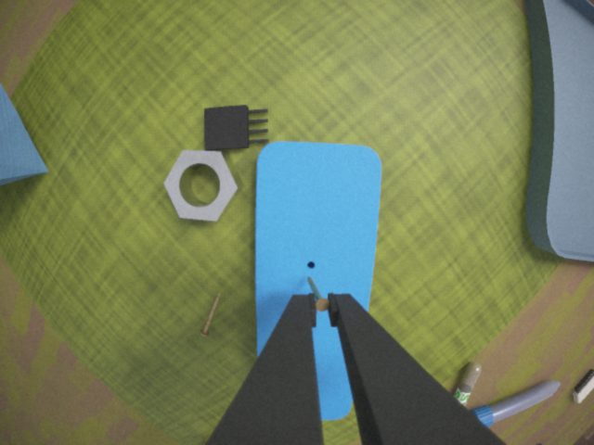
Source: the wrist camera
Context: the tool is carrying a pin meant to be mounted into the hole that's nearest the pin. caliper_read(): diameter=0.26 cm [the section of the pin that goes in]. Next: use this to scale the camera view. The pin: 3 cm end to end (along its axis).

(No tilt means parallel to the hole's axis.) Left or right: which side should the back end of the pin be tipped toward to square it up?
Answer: Left
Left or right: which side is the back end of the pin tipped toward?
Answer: Right
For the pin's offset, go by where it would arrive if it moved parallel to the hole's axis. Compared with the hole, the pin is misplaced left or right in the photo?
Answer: Left
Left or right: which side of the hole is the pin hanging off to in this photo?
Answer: left
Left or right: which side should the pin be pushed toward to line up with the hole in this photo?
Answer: right
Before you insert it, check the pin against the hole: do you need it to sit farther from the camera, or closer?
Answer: Closer
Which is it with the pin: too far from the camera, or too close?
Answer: Too far from the camera, 4.2 mm.
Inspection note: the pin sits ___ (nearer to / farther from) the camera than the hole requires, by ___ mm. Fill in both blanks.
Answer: Farther from, 4.2 mm
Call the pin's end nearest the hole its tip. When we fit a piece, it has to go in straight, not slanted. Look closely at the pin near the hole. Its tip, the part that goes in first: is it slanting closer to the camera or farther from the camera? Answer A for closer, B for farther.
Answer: A
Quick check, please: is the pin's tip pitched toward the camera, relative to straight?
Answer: Yes
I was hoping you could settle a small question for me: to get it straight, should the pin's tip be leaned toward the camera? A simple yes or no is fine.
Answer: No
